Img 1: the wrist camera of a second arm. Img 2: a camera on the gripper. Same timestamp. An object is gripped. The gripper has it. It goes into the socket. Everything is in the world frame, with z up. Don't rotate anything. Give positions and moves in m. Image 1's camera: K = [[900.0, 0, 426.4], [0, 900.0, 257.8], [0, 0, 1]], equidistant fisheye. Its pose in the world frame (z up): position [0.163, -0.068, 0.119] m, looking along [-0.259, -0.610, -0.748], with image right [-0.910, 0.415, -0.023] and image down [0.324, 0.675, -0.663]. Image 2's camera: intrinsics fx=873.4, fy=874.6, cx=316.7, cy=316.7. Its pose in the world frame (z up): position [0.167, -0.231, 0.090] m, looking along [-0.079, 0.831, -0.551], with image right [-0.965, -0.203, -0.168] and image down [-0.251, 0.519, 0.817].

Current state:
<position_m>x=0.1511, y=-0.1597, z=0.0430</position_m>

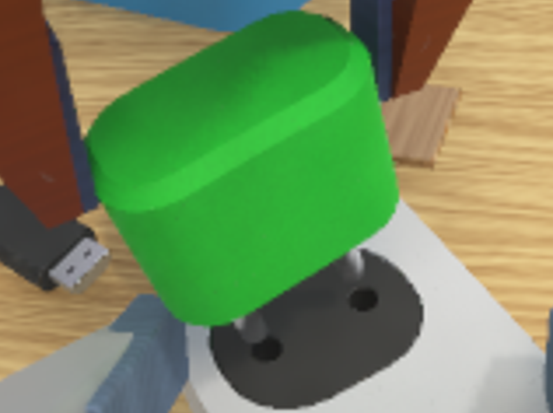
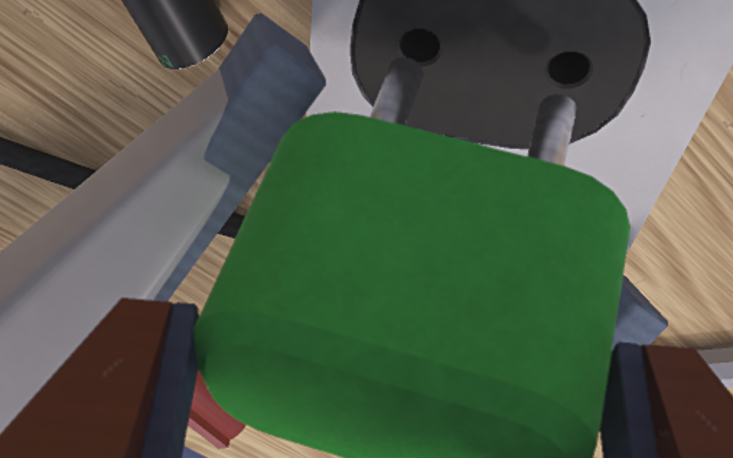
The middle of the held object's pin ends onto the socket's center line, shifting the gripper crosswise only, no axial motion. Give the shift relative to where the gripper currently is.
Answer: x=-0.0012, y=0.0001, z=0.0000
